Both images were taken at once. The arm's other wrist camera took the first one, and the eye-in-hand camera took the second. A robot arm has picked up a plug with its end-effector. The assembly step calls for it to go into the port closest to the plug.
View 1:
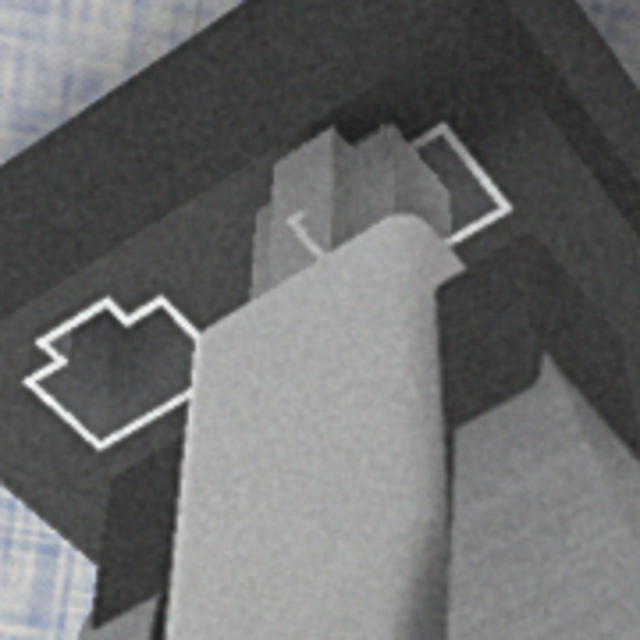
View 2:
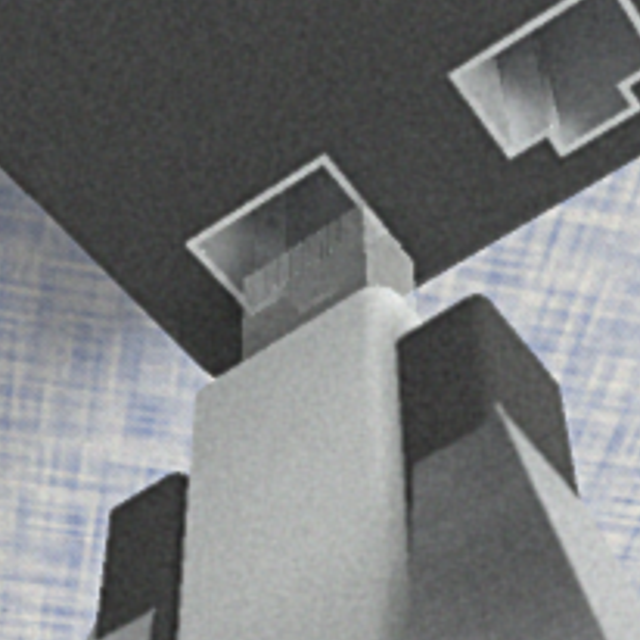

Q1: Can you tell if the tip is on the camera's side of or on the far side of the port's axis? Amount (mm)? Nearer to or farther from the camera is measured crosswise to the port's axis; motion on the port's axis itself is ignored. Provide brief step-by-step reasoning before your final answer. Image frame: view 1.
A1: View 1: tip at x=352, y=199, port at x=398, y=214
View 2: tip at x=328, y=267, port at x=287, y=237
Let g be the gap along the axis, d the offset away from view 1's camera, and s the offset to the right in view 1
s ≈ -3.2 mm
In view 1 it looks -1.1 mm out along the axis: 0.56 g + 0.83 d + 0.02 s = -1.1
In view 2 it looks 2.3 mm out along the axis: 0.56 g - 0.83 d + 0.03 s = 2.3
Solving: g = 1.2 mm, d = -2.1 mm
=> 2.1 mm to the camera's side
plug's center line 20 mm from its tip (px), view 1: x=352, y=383
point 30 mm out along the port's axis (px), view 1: x=407, y=506
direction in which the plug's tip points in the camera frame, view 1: [-0.03, -0.69, 0.72]
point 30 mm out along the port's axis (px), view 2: x=286, y=499
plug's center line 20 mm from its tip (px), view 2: x=332, y=433
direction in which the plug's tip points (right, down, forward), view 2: [-0.04, -0.71, 0.71]
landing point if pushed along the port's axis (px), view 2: x=327, y=259
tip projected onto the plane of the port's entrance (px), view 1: x=352, y=189
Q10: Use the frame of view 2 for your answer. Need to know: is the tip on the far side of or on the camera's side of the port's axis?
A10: far side
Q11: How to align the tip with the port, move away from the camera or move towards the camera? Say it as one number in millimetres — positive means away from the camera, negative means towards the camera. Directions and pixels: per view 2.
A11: -2.0
